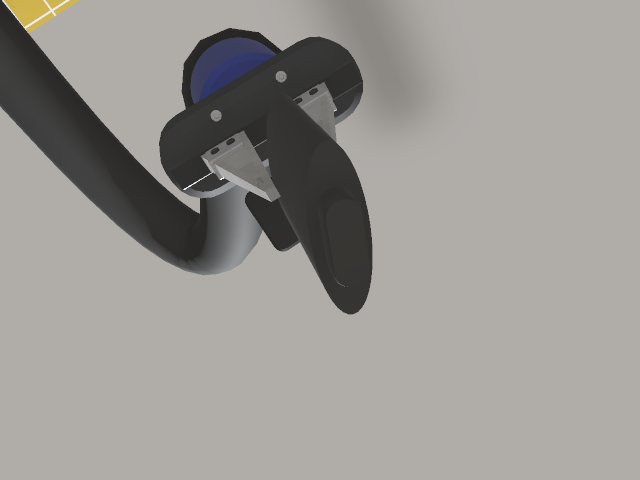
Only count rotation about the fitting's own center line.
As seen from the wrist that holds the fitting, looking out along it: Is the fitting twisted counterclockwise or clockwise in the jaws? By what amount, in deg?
19° counterclockwise
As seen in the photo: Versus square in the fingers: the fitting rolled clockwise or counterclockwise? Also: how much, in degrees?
19° clockwise
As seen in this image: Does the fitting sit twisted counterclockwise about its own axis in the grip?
no
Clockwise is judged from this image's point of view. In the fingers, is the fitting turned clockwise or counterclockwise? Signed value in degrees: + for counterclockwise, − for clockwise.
-19
